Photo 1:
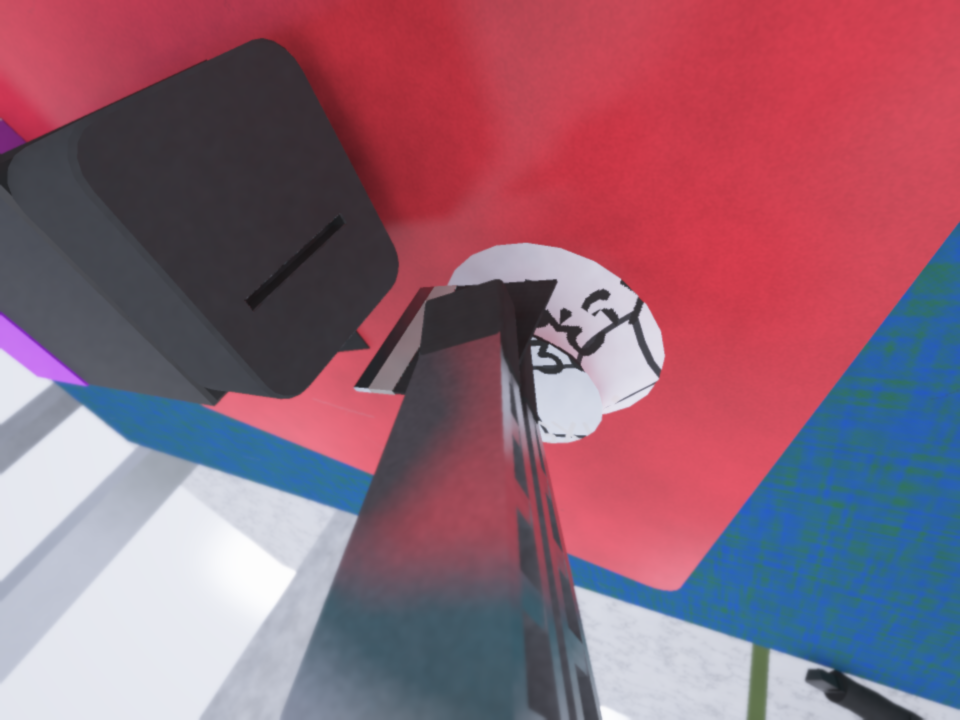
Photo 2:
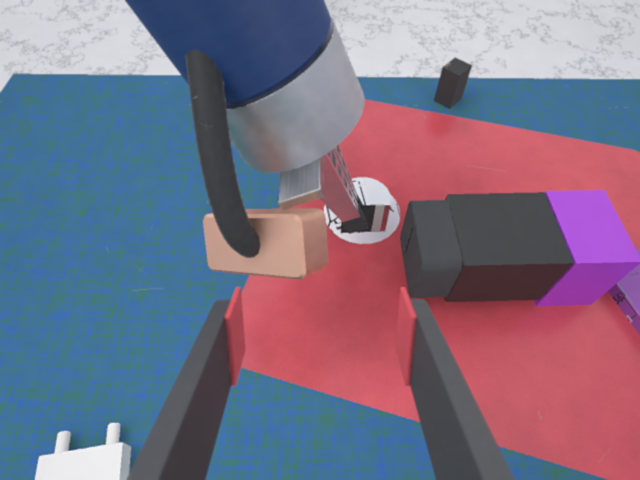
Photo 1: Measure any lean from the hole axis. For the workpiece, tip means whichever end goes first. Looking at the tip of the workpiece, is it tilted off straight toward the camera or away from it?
Away
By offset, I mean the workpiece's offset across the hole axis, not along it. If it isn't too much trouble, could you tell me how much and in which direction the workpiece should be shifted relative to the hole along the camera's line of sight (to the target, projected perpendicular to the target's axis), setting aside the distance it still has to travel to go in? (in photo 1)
11.1 mm toward the camera
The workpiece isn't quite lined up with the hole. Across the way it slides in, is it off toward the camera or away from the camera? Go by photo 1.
away
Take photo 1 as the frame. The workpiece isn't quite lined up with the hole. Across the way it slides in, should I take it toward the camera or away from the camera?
toward
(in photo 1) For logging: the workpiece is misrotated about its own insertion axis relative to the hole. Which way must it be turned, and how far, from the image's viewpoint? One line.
clockwise 5 degrees
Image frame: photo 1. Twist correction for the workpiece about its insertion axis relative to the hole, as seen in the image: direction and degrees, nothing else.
clockwise 5°
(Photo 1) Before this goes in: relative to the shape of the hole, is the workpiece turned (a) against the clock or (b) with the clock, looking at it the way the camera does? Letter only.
a
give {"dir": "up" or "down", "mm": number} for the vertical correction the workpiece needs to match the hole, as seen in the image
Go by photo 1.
{"dir": "up", "mm": 15.5}
